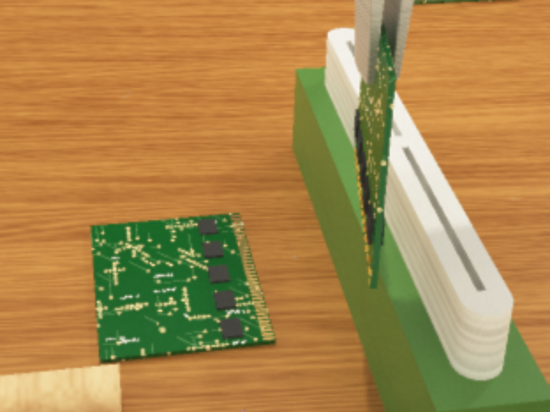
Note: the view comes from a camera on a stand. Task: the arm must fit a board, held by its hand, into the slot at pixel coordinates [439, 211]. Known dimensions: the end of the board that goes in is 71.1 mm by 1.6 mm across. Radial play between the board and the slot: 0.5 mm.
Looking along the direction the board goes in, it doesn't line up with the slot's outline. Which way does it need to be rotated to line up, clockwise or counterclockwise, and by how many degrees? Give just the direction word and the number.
counterclockwise 11
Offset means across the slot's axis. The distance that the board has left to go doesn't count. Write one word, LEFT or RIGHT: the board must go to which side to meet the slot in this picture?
RIGHT
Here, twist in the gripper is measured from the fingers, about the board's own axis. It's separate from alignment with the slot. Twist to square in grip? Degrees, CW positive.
-16°
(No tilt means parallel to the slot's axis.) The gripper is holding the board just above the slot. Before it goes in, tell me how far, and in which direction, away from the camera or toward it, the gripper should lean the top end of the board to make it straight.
5 degrees, toward the camera
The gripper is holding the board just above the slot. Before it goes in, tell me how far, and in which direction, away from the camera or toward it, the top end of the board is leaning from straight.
5 degrees, away from the camera
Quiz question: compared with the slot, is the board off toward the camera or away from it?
Toward it
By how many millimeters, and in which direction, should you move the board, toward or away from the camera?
18.9 mm away from the camera
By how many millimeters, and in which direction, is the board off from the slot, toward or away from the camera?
18.9 mm toward the camera
